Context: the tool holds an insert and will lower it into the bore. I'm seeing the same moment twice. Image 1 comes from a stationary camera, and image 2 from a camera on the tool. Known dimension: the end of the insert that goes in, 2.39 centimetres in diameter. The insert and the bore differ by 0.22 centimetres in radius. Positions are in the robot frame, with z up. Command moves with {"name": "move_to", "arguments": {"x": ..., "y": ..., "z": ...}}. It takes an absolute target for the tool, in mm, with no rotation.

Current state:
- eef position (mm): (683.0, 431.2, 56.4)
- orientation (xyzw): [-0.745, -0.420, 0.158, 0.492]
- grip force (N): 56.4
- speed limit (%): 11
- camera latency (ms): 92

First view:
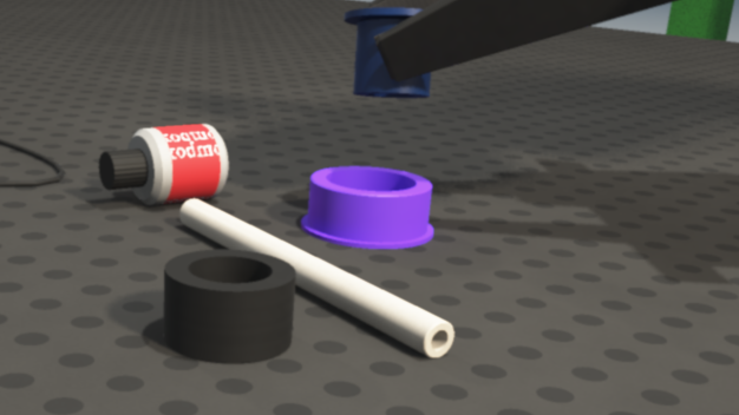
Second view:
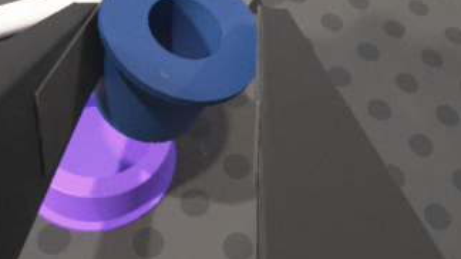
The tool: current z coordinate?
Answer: 56.4 mm

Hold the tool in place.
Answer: {"name": "move_to", "arguments": {"x": 683.0, "y": 431.2, "z": 56.4}}
